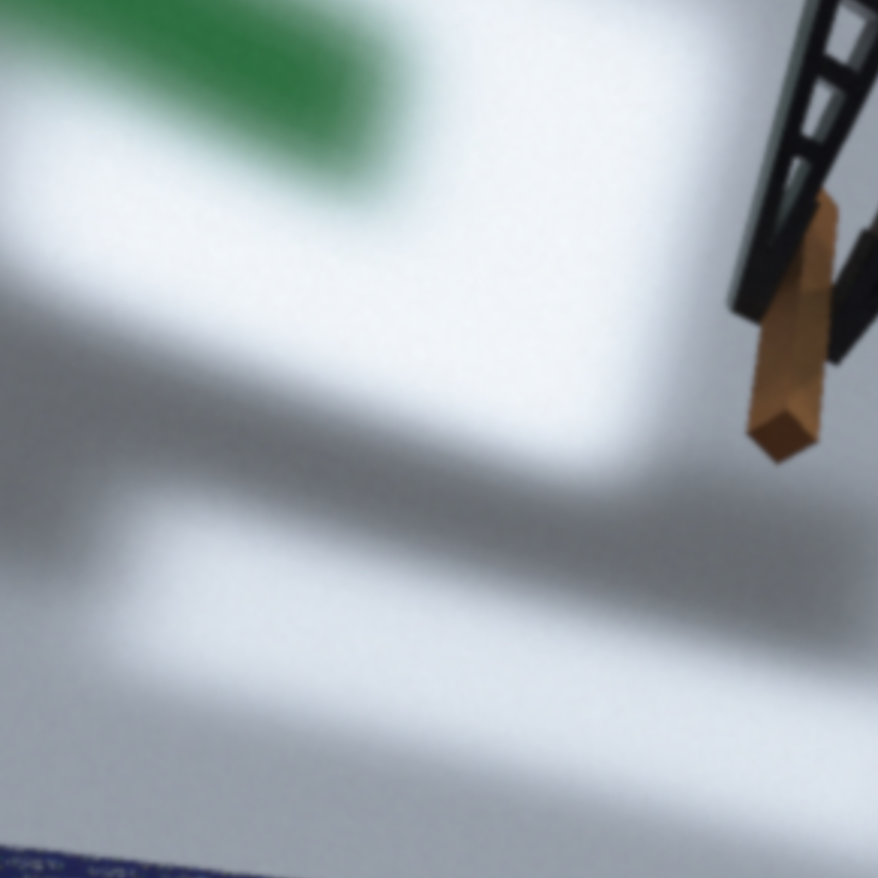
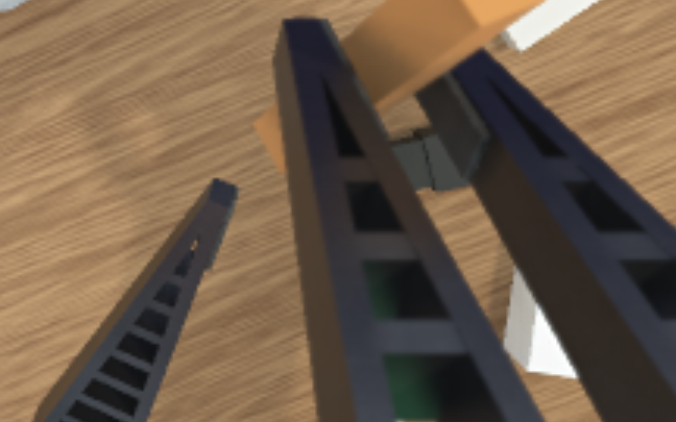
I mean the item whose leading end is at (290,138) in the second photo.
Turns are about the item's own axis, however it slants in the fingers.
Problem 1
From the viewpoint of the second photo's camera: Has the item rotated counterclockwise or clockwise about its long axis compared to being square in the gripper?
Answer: counterclockwise
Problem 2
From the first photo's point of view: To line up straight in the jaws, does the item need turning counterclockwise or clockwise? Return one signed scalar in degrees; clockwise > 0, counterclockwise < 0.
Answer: -22
